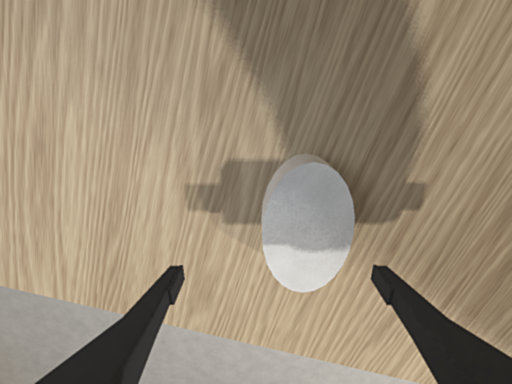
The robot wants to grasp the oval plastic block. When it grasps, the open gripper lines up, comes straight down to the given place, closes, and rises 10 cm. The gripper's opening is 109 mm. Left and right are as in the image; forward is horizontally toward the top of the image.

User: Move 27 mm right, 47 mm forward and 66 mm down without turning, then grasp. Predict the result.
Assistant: It slips out as the fingers close.

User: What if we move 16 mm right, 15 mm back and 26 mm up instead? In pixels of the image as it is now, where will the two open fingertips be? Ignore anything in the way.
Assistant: (205, 328) and (421, 328)

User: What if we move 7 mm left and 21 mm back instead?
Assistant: (176, 299) and (355, 299)

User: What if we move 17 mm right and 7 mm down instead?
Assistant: (215, 265) and (395, 264)

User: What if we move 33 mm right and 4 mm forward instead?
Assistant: (239, 265) and (429, 265)
